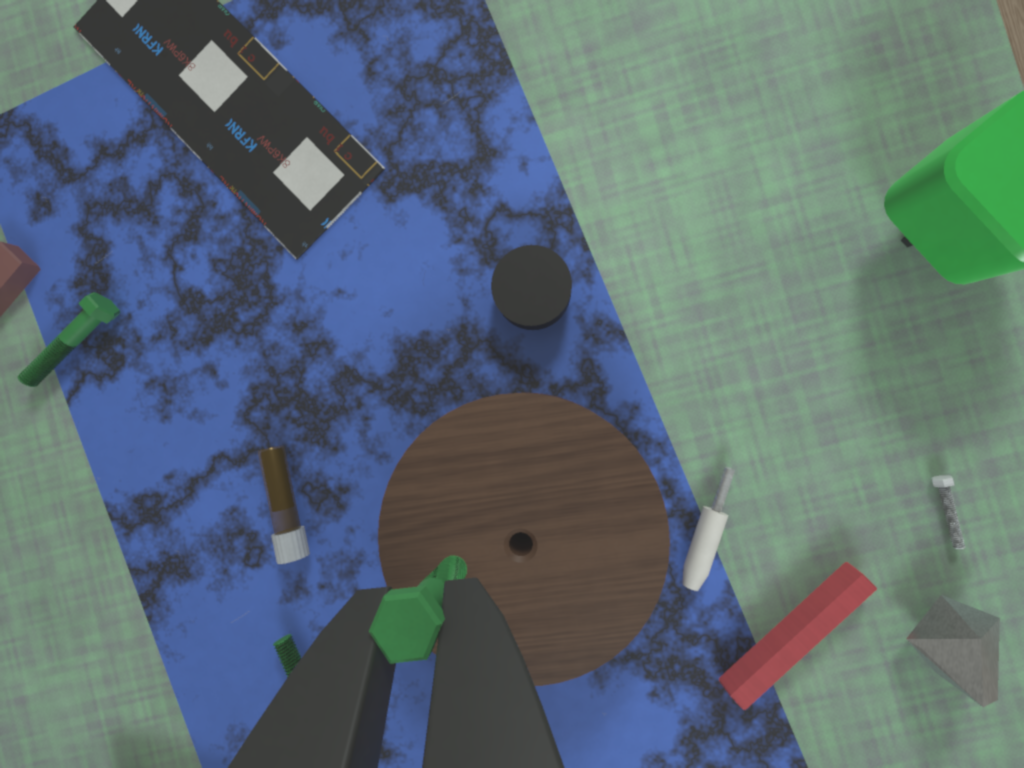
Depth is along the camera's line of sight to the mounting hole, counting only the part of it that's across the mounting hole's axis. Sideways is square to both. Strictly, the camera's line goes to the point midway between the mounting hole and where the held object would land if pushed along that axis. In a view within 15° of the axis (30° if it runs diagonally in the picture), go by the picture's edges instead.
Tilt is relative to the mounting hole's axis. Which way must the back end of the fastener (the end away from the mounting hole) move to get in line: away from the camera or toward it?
Away from the camera
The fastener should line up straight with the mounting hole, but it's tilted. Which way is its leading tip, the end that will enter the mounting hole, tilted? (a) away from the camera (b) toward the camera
a
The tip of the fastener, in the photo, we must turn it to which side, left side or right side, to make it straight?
left
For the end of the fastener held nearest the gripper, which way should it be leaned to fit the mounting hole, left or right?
right
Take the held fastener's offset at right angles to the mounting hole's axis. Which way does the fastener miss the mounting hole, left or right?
left
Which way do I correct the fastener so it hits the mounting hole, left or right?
right
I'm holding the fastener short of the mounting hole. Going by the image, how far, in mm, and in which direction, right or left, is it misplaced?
16.6 mm, left
